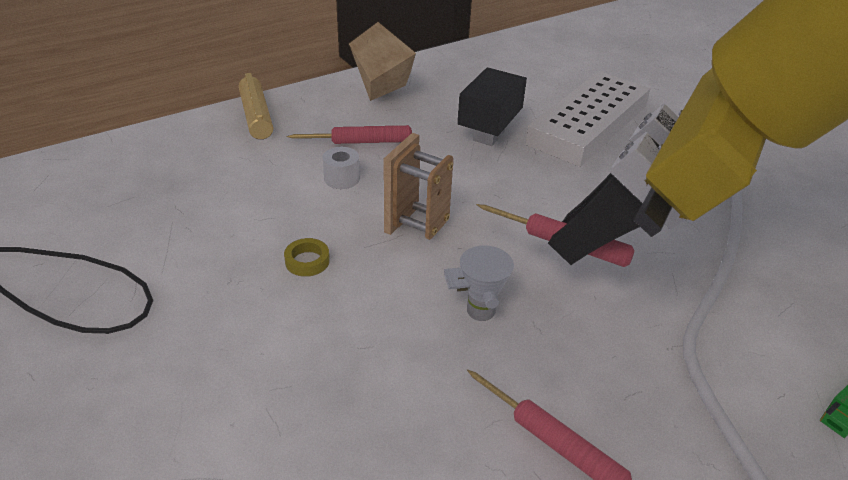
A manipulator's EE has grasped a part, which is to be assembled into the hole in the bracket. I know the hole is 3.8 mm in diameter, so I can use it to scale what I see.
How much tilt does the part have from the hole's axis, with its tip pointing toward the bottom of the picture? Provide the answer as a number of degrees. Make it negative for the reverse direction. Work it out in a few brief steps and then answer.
Tip at [476, 204]
50 mm back along its center line: [561, 233]
If it were straight, that would be at [561, 234]
The difference has a component of 1.2 px toward the top of the picture
At about 1.9 px/mm, that's 1.2 / 1.9 = 0.6 mm
Its rear end leans asin(0.6 / 50) = 1° that way, so its tip points toward the bottom of the picture
Final answer: 1
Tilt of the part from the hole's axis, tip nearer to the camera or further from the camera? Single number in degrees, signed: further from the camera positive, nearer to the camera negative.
1
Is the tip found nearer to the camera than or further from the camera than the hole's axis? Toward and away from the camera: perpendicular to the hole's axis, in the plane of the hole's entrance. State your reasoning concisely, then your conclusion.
Tip at [476, 204], hole at [439, 192]
Gap along the axis ≈ 24.4 mm
Pushed straight in, it lands at [437, 190]
Its miss has a component of 2.6 px nearer to the camera
Scale that way ≈ 0.64 px/mm
Offset = 2.6 / 0.64 = 4.1 mm
Final answer: Nearer
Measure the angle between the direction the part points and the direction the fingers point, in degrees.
58
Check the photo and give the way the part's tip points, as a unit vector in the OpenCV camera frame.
[-0.87, -0.33, 0.37]
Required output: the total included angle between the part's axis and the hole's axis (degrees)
1
